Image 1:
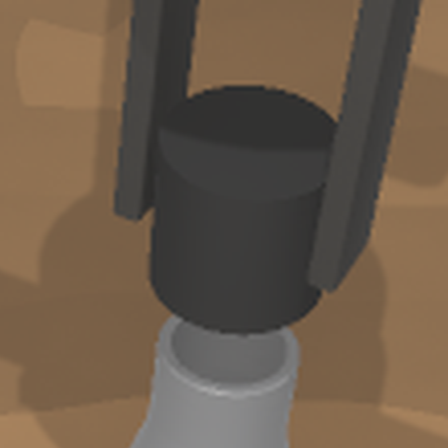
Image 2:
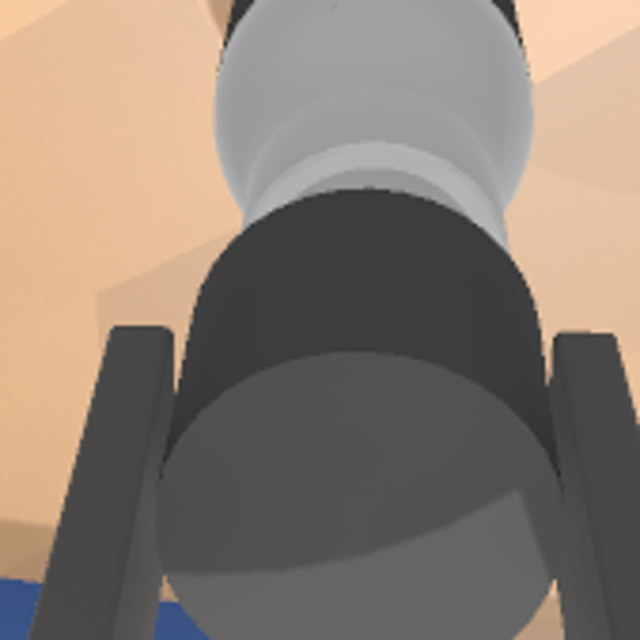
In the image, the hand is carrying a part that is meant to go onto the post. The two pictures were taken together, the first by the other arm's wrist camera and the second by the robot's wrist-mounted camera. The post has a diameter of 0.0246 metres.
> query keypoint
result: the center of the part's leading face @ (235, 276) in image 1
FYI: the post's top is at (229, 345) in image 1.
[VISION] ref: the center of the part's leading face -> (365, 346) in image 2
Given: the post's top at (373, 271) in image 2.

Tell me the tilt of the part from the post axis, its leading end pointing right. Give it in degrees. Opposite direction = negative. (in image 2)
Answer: 1
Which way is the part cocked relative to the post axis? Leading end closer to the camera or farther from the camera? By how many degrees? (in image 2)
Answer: closer, 2 degrees
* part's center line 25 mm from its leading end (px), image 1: (251, 150)
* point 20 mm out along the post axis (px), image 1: (244, 251)
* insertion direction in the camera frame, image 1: [-0.06, 0.63, 0.78]
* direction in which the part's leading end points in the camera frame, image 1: [-0.03, 0.61, 0.79]
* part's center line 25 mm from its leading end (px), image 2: (359, 517)
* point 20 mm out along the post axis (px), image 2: (373, 377)
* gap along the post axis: 14.5 mm
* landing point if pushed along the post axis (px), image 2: (365, 271)
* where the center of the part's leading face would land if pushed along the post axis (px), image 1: (225, 344)
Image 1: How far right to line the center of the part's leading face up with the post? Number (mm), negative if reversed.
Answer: 0.7
